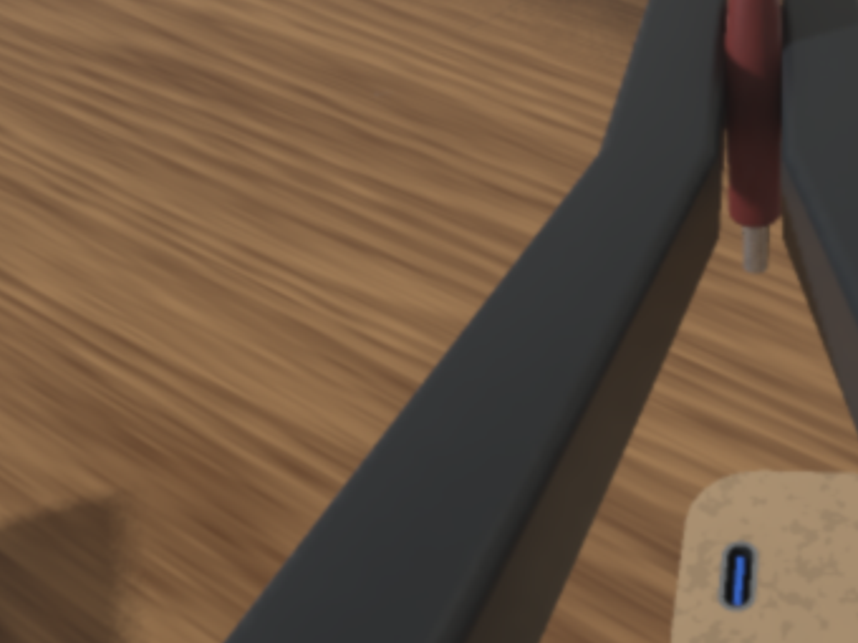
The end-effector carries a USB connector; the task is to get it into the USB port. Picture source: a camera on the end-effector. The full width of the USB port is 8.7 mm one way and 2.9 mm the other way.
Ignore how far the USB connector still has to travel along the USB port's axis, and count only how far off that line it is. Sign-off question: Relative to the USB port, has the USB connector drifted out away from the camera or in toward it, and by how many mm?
Out away from the camera, 1.9 mm
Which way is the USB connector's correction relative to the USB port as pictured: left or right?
Left
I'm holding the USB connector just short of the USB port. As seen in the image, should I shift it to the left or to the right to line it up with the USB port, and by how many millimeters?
To the left, 2.4 mm
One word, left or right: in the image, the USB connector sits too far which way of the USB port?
right
